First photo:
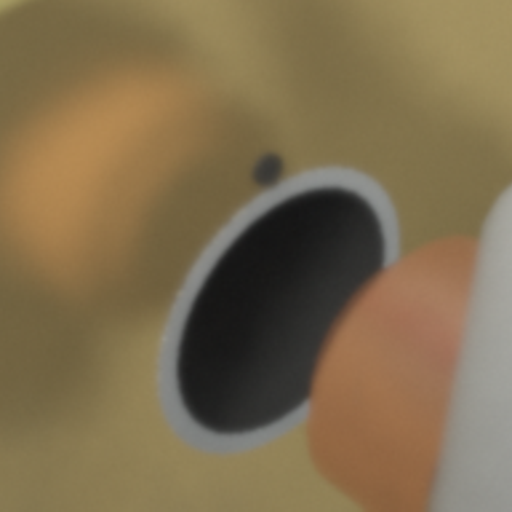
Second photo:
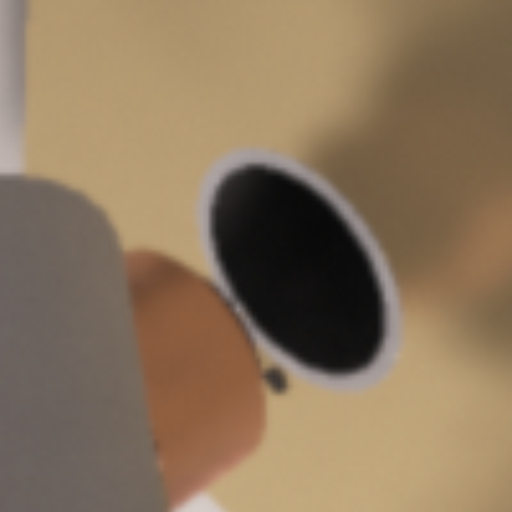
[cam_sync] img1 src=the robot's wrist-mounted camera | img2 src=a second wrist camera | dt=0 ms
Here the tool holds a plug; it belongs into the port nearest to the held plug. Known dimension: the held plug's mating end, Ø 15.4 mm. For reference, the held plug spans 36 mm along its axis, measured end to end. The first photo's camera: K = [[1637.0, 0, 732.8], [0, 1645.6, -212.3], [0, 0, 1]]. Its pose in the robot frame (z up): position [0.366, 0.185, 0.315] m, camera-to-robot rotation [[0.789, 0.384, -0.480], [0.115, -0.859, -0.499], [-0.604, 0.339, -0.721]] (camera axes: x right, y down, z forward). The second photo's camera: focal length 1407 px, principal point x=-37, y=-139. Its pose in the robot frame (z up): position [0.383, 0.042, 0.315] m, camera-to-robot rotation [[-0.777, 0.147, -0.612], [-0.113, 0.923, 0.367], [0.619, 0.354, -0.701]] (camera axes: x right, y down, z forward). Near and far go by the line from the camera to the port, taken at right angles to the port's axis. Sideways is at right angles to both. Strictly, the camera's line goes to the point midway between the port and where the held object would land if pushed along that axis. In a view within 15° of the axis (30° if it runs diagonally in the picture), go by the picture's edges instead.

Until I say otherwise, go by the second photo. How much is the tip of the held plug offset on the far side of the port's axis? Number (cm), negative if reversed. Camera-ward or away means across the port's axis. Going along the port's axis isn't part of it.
0.19

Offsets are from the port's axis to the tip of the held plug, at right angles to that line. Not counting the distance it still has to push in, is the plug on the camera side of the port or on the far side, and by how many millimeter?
On the far side, 1.9 mm.

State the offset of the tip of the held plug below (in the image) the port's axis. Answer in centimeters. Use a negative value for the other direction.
0.05

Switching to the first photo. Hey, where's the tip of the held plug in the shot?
x=385, y=343

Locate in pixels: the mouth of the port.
x=286, y=309

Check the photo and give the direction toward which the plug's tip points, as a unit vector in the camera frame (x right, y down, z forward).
[-0.80, -0.28, 0.54]

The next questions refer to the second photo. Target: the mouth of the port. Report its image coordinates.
x=293, y=269

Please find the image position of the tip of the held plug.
x=202, y=339

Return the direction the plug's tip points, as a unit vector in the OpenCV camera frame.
[0.79, -0.26, 0.56]

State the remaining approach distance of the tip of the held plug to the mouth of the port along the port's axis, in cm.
0.86 cm

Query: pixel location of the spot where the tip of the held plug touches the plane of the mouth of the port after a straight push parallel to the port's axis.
x=284, y=284

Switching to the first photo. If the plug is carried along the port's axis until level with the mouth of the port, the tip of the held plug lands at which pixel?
x=290, y=281
